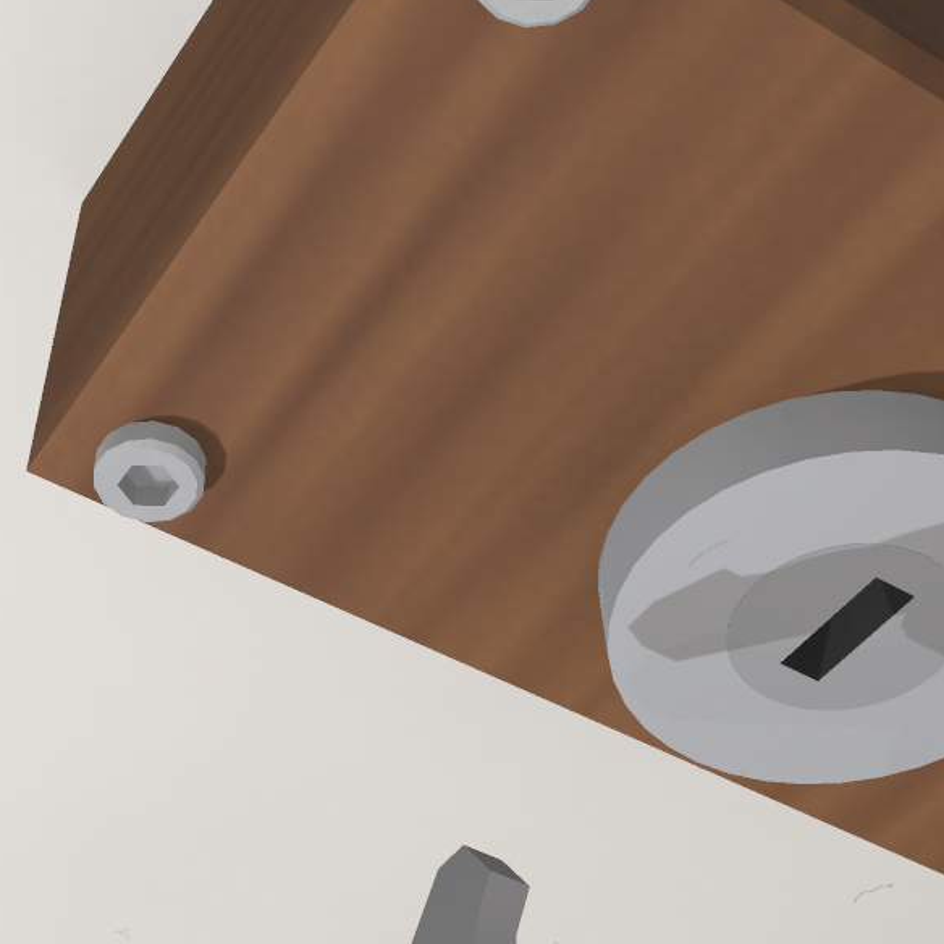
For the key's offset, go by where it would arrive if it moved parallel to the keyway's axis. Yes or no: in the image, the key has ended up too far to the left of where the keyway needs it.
Yes
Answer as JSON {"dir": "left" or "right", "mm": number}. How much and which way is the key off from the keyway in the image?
{"dir": "left", "mm": 22.7}
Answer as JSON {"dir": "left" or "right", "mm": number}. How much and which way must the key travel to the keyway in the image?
{"dir": "right", "mm": 22.7}
